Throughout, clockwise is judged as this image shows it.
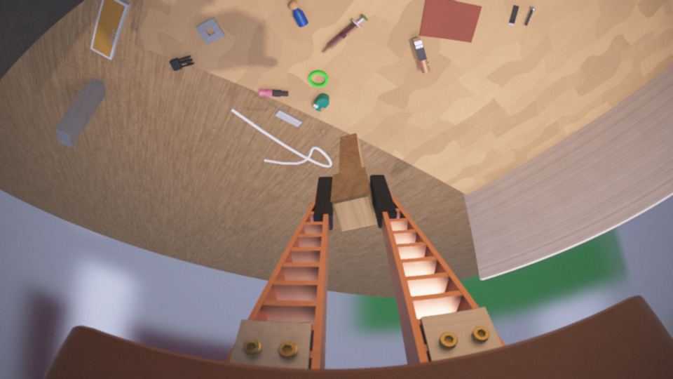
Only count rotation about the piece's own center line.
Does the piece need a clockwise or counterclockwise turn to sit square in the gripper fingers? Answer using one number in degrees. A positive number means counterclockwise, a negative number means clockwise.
-13
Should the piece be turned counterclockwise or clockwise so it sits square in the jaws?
clockwise
